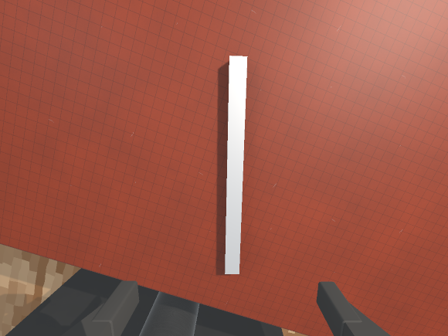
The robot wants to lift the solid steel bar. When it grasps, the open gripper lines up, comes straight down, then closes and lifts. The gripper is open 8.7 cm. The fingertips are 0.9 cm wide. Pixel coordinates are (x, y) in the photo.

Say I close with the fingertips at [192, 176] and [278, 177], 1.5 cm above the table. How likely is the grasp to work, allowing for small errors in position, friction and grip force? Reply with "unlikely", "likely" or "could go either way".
could go either way
